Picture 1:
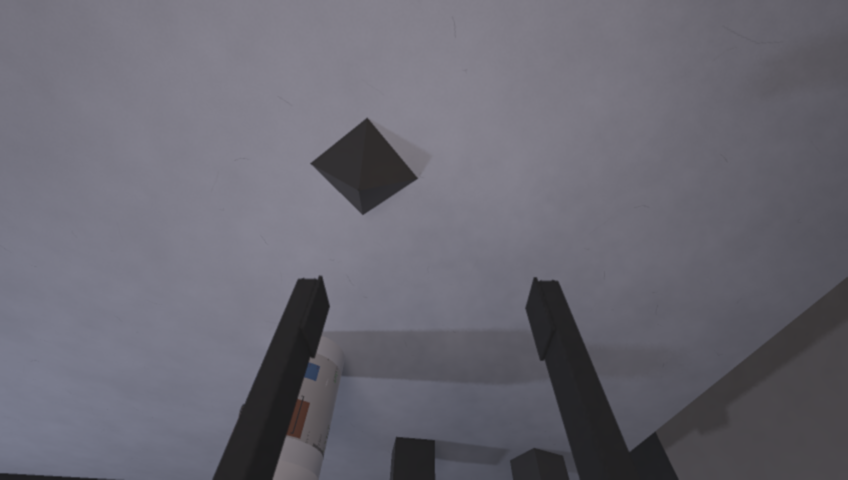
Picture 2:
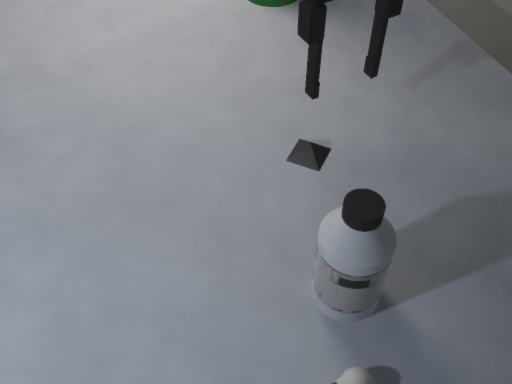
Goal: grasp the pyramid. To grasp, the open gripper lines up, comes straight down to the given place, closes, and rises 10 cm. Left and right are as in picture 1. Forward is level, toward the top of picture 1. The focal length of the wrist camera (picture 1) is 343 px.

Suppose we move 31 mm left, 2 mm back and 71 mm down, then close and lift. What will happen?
It slips out of the fingers as they lift.
